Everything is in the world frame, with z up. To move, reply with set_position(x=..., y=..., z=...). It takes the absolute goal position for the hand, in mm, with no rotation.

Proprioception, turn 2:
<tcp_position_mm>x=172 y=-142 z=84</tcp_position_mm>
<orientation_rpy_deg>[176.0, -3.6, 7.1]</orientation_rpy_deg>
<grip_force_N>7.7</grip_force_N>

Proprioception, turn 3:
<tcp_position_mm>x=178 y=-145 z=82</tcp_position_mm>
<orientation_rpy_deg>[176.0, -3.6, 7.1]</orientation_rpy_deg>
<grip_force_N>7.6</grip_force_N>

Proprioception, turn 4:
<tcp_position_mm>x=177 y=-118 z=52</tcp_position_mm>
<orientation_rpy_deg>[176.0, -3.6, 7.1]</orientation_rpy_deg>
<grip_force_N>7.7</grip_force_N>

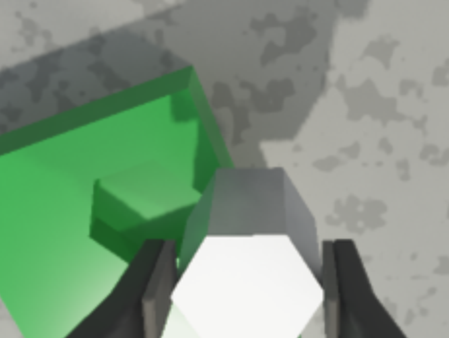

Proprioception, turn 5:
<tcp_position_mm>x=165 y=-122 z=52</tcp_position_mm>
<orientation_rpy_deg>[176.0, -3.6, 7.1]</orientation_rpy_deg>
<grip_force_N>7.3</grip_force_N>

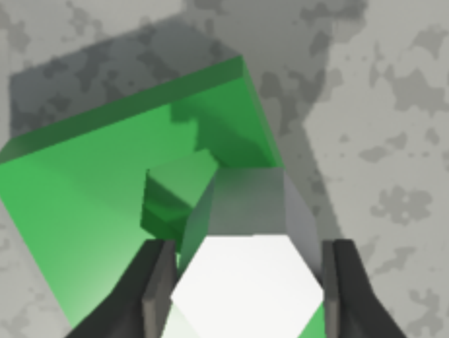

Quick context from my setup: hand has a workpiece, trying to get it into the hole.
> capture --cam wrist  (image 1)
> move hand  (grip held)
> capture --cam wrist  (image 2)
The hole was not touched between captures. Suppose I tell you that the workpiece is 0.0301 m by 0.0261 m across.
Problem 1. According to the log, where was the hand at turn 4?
x=177 y=-118 z=52
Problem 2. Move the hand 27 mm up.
set_position(x=165, y=-122, z=79)
